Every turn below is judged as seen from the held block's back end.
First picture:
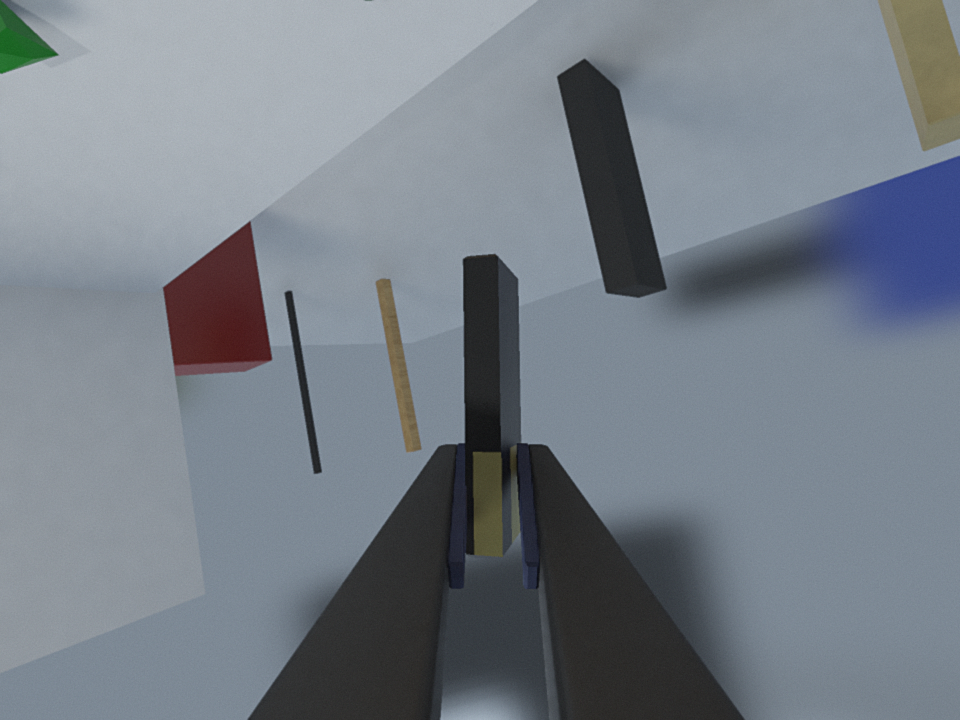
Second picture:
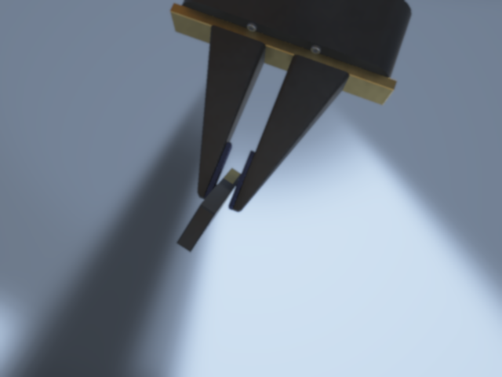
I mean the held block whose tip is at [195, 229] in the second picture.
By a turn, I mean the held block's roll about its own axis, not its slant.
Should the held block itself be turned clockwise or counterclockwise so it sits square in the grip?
Clockwise
